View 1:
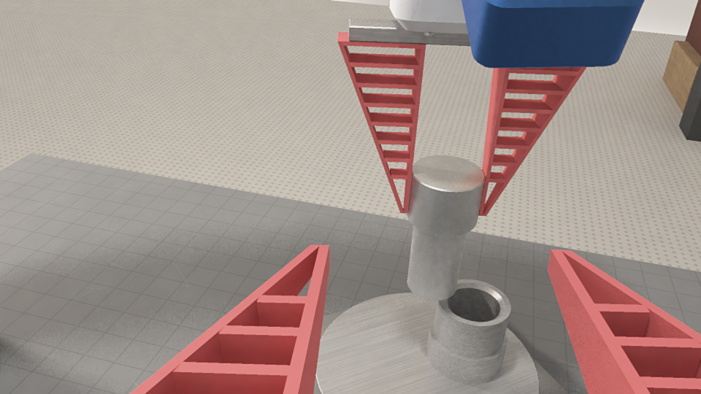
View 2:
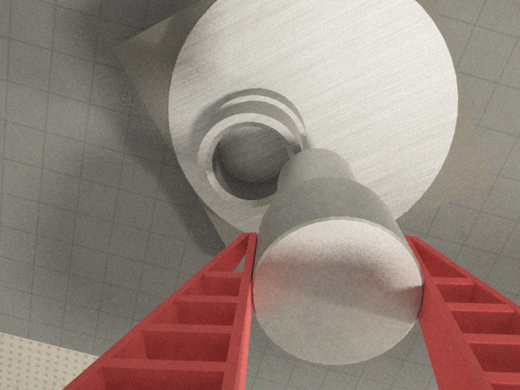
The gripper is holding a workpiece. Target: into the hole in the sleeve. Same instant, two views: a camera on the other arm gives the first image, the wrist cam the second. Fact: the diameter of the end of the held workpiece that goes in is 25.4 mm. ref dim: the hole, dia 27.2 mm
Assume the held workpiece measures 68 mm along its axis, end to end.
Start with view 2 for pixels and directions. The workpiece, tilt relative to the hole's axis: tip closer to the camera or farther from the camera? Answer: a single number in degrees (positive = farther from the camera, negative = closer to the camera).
+2
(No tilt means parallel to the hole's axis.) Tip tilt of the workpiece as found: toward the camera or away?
As found, the tip is tilted 2° away from the camera.
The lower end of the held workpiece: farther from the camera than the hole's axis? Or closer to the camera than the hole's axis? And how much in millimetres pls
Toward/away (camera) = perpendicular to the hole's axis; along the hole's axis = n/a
Farther, 3.4 mm
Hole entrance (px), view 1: (474, 301)
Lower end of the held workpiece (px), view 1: (431, 285)
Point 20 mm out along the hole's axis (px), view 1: (480, 270)
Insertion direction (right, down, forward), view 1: [-0.04, 0.87, 0.50]
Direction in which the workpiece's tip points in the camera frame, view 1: [-0.04, 0.85, 0.53]
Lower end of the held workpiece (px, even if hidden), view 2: (315, 184)
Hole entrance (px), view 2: (250, 166)
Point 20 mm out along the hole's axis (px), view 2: (245, 187)
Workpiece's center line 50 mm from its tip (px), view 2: (328, 254)
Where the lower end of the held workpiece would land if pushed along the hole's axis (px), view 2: (314, 177)
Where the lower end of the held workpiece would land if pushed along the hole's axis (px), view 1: (430, 295)
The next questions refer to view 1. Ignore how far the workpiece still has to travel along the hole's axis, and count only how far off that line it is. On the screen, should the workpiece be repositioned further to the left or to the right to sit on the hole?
It should be repositioned further to the right.
